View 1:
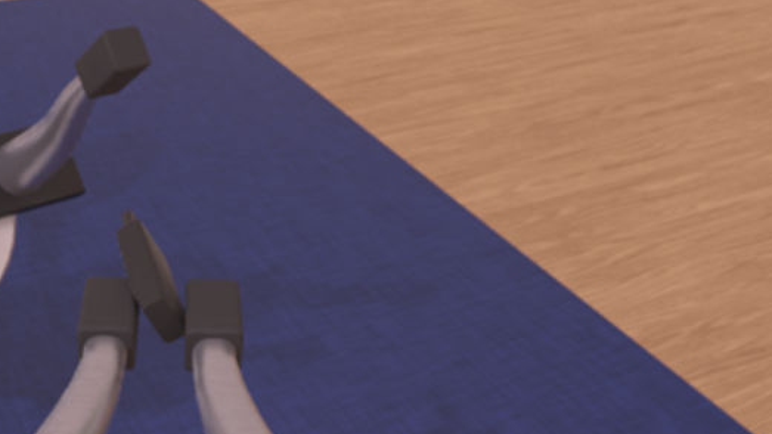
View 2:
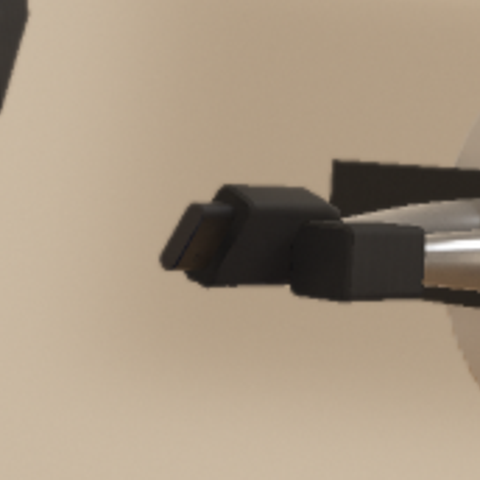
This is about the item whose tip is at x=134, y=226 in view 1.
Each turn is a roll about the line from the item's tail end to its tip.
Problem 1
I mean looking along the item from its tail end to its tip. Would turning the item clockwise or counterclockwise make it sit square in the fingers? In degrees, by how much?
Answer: 29 deg clockwise
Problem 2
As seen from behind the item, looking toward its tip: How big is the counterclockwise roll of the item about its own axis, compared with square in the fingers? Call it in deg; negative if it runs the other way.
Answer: 29
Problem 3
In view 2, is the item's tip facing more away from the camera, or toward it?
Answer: toward
